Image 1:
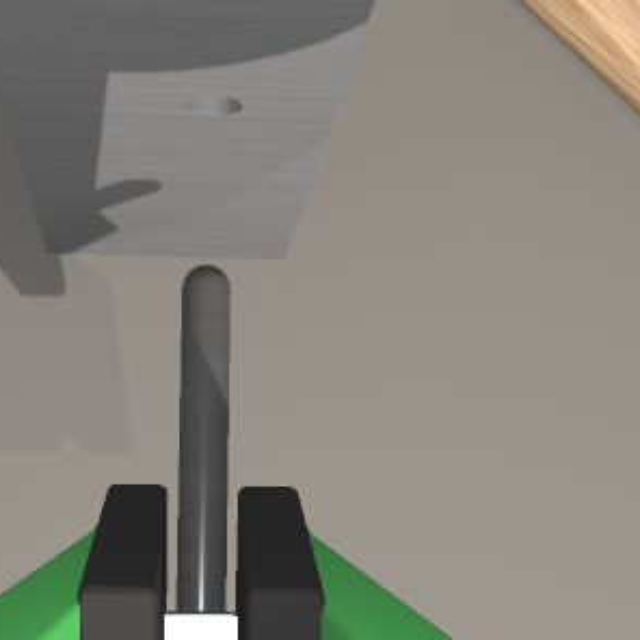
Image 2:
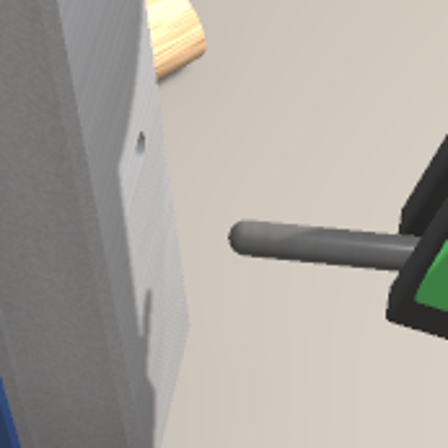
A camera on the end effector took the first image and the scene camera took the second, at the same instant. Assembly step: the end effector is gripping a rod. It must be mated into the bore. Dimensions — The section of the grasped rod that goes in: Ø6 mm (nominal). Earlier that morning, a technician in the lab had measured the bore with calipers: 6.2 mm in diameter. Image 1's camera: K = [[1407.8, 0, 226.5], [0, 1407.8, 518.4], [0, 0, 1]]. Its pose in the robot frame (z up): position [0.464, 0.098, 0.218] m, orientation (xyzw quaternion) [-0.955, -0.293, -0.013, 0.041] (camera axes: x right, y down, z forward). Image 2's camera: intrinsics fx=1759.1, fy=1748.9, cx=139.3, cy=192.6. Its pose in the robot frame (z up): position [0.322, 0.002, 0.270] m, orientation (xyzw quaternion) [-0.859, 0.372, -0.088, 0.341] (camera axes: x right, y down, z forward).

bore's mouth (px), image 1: (213, 106)
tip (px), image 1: (206, 265)
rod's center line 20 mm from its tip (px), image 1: (204, 428)
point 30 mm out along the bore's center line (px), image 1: (209, 377)
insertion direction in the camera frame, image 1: [0.02, -1.00, 0.07]
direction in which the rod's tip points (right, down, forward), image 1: [0.02, -1.00, 0.07]
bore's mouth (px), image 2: (140, 151)
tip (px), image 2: (229, 236)
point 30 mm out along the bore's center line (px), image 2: (331, 168)
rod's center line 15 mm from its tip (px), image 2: (320, 245)
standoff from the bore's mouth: 13 mm
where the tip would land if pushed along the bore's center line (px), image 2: (152, 228)
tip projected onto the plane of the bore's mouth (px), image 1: (208, 163)
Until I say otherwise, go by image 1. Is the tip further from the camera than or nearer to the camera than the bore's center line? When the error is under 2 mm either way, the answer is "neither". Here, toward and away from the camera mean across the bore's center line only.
further
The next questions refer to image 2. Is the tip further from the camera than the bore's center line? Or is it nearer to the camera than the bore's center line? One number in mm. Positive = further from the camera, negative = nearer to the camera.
15
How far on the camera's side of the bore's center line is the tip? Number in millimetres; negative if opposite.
-15
